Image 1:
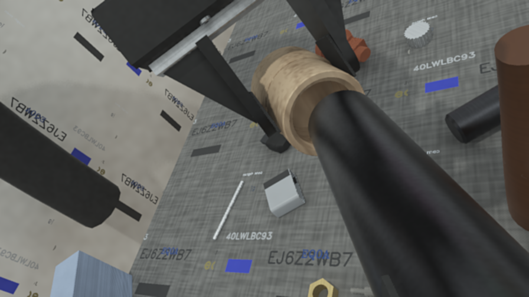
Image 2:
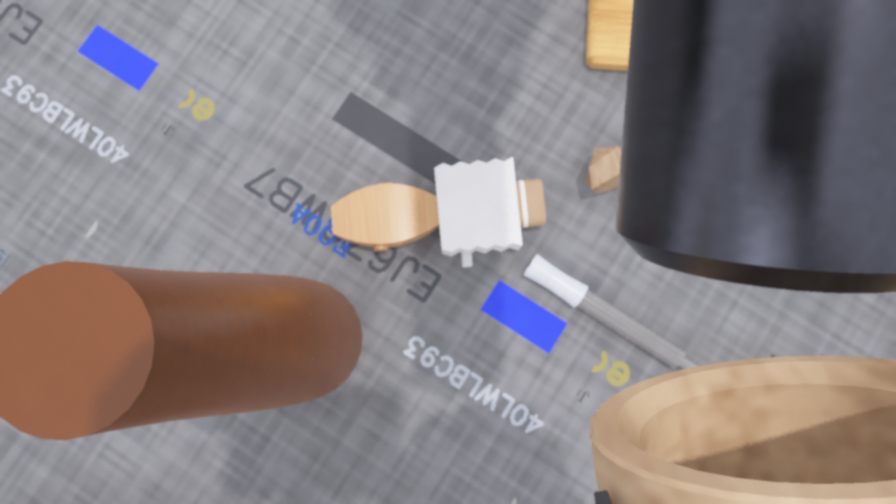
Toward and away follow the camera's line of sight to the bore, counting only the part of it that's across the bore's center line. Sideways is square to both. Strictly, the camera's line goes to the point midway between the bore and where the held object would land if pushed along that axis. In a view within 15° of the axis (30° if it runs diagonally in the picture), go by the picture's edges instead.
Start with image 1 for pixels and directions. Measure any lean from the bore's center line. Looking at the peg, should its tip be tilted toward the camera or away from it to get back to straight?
toward
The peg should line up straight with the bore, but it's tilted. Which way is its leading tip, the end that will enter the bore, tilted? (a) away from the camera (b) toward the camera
a
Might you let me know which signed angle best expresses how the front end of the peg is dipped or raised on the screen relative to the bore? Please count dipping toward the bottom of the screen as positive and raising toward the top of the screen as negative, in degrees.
-8°
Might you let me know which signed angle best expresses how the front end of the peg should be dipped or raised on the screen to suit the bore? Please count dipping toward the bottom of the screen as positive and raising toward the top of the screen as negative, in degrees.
+8°
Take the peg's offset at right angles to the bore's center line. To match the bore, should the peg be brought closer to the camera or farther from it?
Farther
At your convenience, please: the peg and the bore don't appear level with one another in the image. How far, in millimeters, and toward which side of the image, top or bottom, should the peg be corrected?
Toward the bottom, 1.6 mm
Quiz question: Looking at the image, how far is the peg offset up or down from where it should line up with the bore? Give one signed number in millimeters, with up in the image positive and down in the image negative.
+1.6 mm
